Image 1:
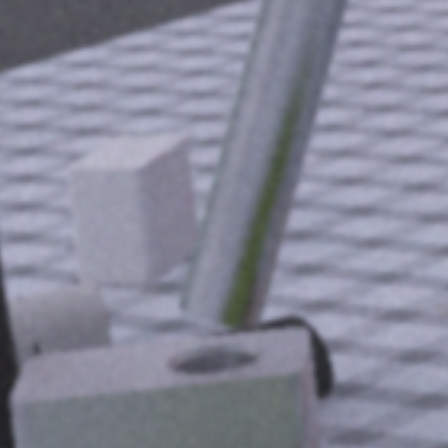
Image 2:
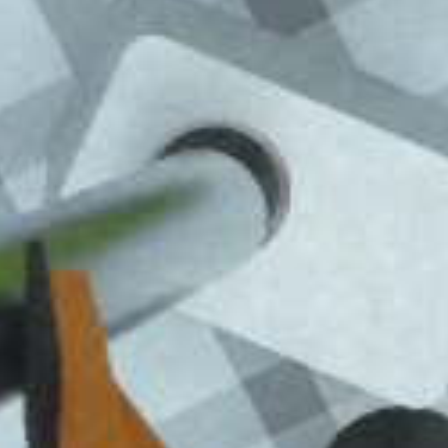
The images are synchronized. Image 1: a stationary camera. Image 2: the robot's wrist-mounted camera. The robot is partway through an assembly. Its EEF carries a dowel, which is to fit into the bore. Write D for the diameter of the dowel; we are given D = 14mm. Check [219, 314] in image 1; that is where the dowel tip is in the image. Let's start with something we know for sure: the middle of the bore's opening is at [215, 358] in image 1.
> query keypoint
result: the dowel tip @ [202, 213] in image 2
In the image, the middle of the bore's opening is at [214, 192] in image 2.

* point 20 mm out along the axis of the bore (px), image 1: [203, 244]
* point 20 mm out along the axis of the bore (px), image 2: [227, 238]
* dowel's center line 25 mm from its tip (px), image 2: [129, 249]
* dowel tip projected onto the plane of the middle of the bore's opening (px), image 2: [198, 197]
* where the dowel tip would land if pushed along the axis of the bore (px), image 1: [224, 355]

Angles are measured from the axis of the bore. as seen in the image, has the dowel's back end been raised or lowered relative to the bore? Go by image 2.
it's been raised.

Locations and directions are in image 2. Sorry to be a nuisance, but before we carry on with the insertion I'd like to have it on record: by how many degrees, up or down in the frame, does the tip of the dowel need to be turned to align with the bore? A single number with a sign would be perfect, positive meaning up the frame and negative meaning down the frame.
+5°

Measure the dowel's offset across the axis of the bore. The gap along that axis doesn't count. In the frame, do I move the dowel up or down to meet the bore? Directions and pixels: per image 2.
up

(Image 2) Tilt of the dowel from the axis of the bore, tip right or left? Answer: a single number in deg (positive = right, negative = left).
20

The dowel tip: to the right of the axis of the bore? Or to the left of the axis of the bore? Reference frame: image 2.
left

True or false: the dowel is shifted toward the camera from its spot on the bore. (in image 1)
False

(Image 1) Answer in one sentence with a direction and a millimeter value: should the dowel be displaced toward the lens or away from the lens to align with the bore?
It should be displaced 1.2 mm toward the lens.

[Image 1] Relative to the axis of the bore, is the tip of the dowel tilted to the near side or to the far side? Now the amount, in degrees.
1° to the near side

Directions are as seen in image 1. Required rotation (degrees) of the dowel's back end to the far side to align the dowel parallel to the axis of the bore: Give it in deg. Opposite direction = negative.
-1
